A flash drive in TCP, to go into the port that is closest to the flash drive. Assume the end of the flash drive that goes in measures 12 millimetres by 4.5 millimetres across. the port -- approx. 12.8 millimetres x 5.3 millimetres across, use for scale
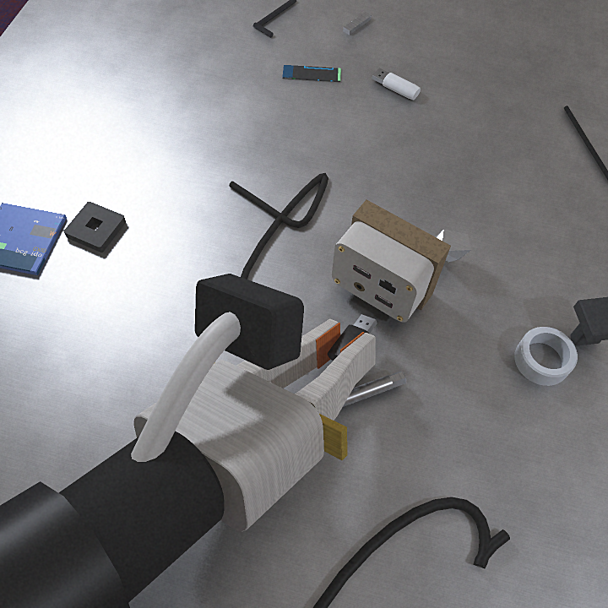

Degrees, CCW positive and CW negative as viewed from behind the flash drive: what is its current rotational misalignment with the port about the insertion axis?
21°
